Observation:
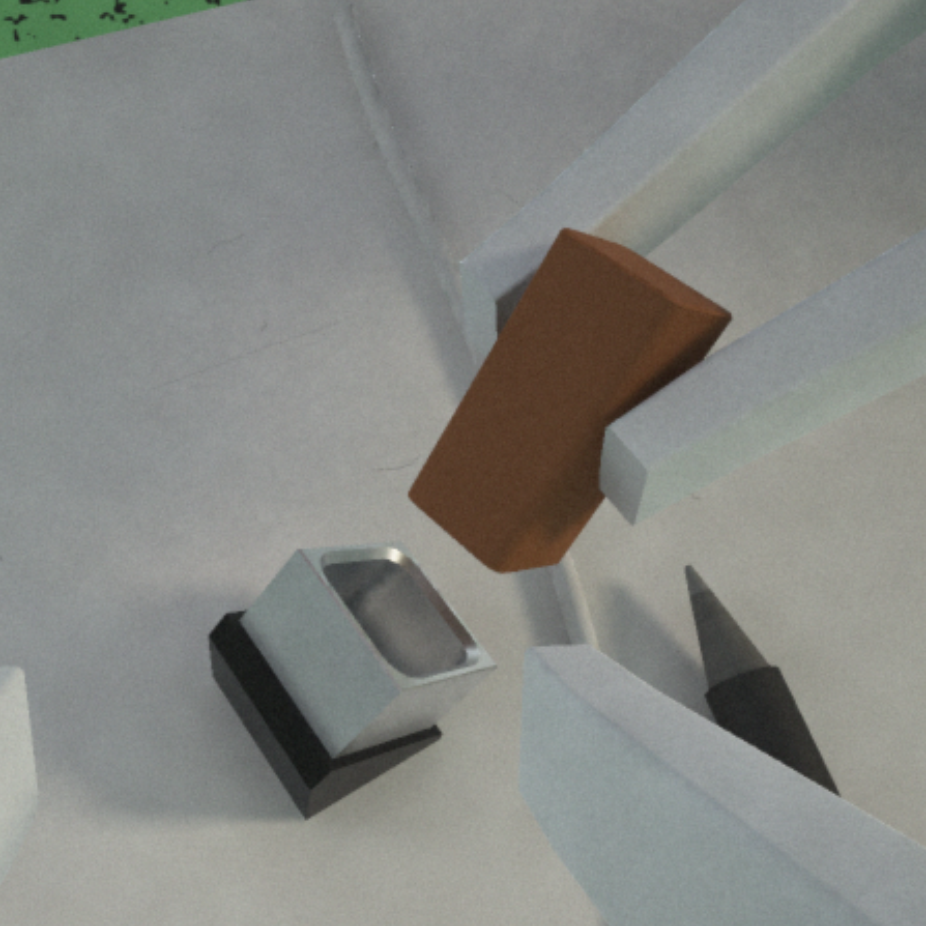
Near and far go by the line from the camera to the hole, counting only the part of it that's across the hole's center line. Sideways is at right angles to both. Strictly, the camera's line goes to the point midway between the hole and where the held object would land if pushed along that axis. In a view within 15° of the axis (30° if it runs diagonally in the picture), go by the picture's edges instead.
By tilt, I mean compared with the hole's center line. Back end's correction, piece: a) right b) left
a
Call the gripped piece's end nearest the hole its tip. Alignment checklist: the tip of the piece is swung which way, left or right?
right
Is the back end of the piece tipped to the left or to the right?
left
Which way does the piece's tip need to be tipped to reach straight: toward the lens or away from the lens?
Away from the lens, by 2°.
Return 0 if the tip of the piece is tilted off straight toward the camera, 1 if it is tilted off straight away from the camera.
0
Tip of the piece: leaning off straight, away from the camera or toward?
Toward
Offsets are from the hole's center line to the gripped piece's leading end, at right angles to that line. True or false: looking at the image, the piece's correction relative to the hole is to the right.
False
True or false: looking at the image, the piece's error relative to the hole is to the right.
True
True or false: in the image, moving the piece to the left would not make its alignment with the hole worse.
True
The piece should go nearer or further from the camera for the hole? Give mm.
Nearer, 1.5 mm.
